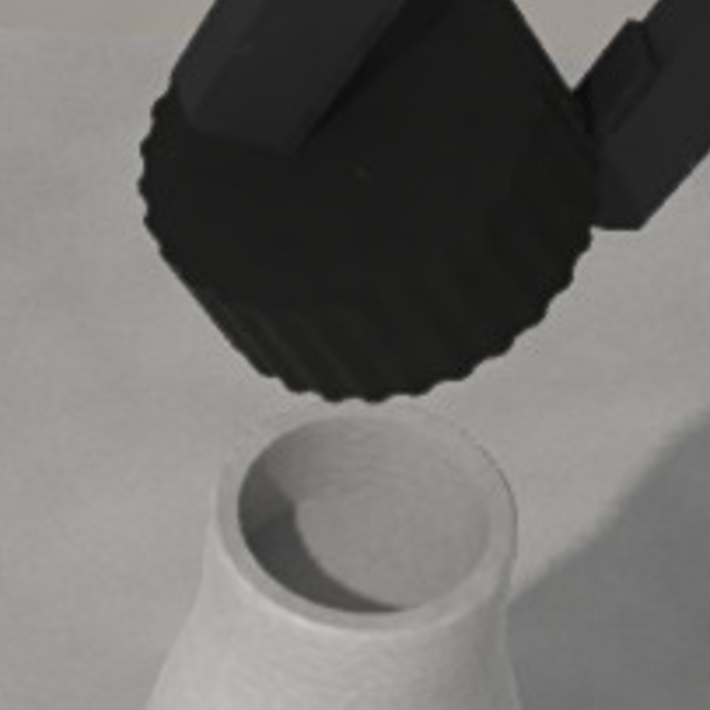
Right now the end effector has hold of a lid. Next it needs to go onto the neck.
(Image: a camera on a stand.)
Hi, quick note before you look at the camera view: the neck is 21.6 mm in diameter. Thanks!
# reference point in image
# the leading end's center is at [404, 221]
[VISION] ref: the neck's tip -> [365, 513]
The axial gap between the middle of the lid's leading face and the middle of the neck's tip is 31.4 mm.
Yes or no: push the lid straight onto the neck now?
No. Tilt the lid's tail end 26° to the right and 10° away from the viewer, pivoting on its leading end. Then slide it straight on.
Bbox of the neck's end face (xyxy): [216, 399, 511, 631]
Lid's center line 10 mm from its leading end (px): [345, 138]
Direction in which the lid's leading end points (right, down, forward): [0.30, 0.48, 0.83]
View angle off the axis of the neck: 39°
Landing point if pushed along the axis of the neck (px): [366, 519]
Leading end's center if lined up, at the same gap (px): [403, 214]
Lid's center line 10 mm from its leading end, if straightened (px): [417, 117]
